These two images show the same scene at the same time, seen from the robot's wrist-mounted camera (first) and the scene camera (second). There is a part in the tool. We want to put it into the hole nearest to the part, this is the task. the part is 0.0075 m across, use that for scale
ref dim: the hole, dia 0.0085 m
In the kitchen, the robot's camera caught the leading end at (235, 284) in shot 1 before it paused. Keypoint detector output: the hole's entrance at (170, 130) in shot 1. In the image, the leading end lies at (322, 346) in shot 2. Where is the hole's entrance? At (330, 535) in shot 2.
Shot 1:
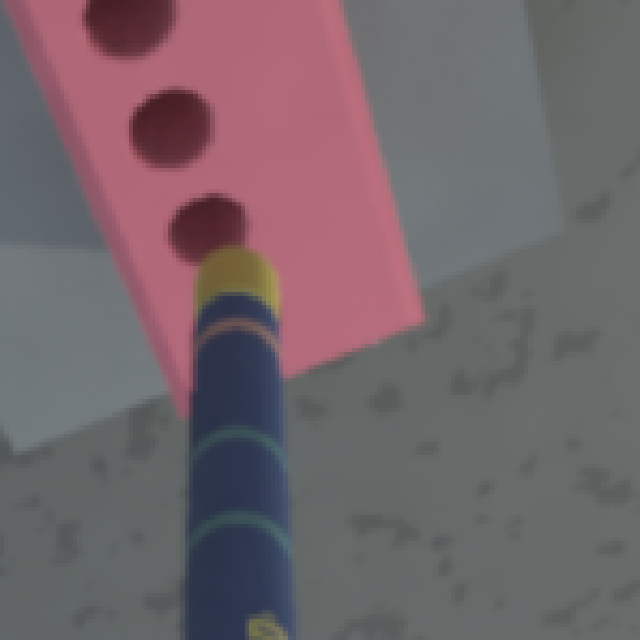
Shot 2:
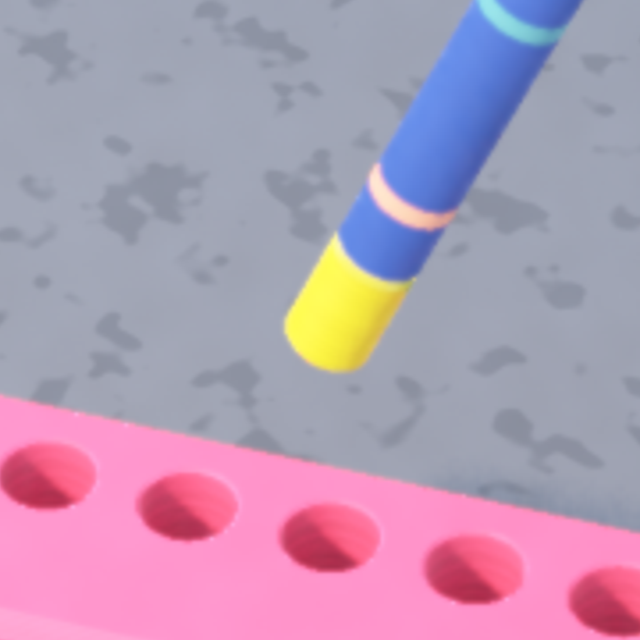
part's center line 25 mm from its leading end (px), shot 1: (236, 396)
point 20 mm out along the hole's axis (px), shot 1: (221, 265)
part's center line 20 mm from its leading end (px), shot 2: (420, 180)
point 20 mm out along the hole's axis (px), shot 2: (331, 364)
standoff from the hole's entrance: 22 mm
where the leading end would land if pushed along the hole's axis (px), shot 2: (321, 538)
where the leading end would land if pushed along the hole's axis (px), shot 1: (178, 133)
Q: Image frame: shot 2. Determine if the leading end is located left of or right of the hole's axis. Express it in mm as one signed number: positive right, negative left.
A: -1
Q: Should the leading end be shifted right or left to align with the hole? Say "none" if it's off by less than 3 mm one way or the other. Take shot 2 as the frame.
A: none
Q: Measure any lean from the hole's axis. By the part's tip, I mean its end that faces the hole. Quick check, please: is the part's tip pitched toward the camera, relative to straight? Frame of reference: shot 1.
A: No
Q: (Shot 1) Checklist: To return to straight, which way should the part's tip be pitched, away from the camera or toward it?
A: The tip should be pitched 22.5° toward the camera.
